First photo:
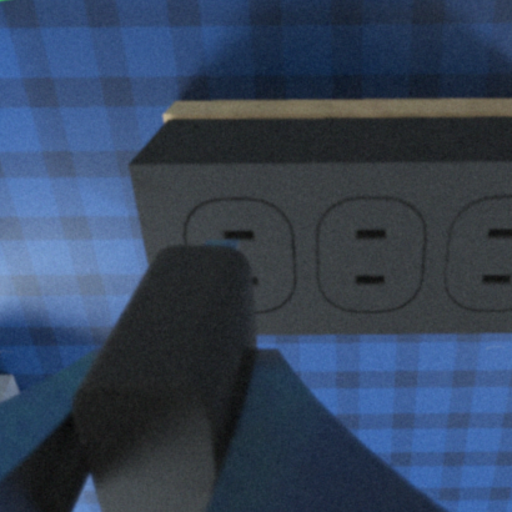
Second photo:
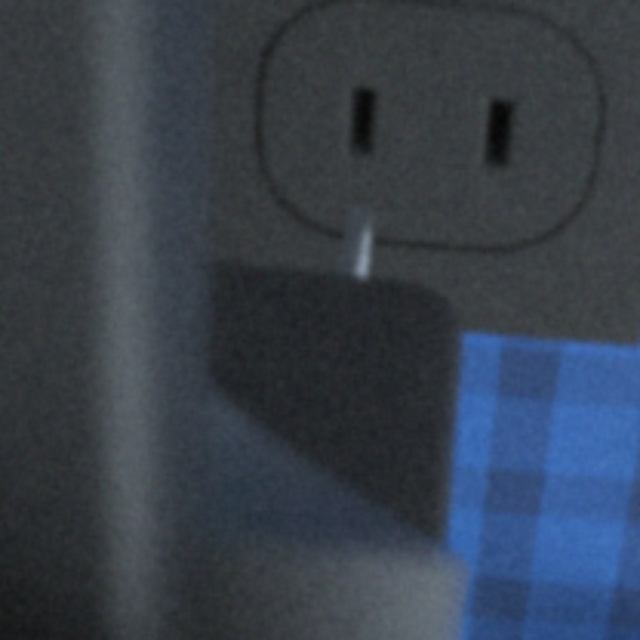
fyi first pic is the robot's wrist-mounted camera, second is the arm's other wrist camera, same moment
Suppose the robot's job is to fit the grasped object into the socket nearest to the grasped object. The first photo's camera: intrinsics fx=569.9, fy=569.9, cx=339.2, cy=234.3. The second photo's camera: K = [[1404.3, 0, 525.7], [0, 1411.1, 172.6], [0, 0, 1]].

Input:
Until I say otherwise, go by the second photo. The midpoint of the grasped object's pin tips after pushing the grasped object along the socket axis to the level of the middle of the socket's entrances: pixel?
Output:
(315, 105)
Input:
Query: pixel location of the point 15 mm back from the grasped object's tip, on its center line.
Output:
(242, 345)
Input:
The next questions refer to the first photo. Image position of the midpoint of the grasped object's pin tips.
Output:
(226, 271)
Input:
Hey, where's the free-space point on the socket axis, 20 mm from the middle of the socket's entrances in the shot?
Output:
(226, 308)
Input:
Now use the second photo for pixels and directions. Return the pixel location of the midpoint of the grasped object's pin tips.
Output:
(278, 231)
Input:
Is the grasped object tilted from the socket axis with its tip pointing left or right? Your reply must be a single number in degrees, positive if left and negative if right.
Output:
-0.6
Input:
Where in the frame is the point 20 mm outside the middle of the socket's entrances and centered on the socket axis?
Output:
(414, 242)
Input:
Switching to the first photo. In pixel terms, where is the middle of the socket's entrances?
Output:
(241, 258)
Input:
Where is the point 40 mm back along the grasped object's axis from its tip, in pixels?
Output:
(172, 429)
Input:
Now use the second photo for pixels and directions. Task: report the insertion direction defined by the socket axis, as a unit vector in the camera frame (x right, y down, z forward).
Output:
[0.00, -0.48, 0.88]
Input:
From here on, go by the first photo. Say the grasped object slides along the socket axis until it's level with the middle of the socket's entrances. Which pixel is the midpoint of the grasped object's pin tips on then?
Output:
(243, 219)
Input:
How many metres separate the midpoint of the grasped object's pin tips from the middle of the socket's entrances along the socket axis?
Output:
0.0224 m
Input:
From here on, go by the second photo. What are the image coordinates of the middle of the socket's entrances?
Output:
(429, 129)
